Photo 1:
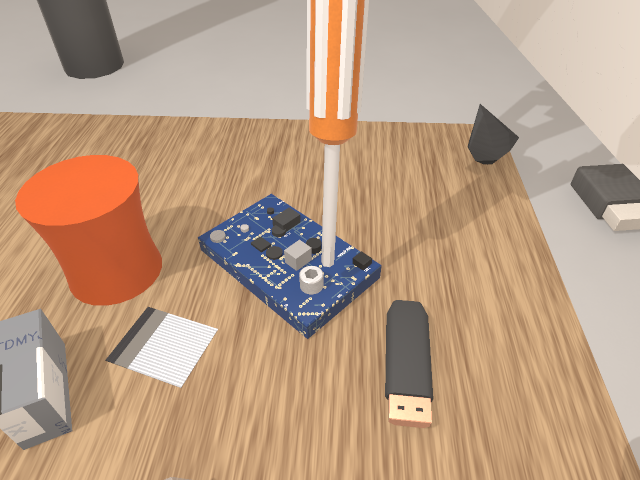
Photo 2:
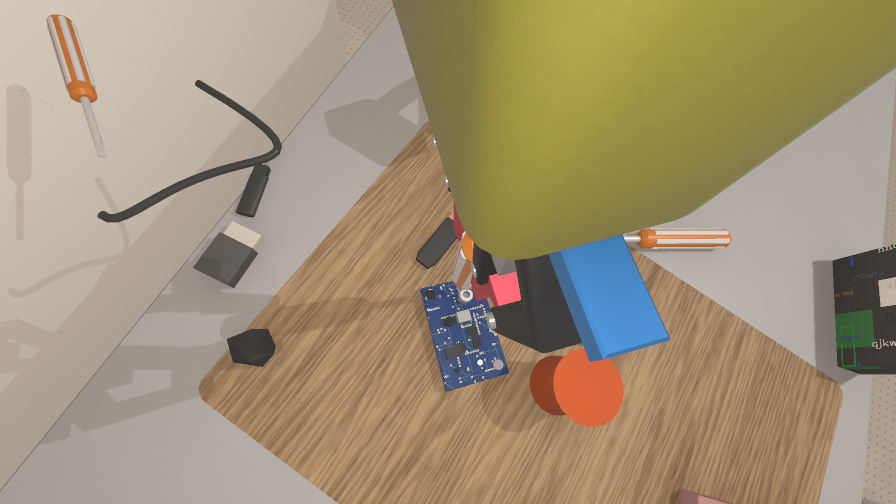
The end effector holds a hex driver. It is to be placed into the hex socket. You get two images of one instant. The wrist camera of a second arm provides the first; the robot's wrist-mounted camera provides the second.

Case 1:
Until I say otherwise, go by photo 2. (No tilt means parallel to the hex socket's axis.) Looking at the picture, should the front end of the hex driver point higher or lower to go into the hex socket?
lower

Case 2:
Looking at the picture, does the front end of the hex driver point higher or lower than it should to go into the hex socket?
higher

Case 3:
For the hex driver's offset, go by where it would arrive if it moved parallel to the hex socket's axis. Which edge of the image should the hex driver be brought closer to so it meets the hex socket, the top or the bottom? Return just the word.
bottom

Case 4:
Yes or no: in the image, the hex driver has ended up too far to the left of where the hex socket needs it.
Yes

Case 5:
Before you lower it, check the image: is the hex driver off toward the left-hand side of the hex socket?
Yes

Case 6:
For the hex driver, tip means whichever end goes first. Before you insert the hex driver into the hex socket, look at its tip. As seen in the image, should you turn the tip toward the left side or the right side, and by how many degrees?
The left side, 5 degrees

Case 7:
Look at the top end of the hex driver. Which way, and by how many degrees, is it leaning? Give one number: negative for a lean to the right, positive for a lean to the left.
+5°

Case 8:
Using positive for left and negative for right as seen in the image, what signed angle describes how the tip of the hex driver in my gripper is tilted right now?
-5°
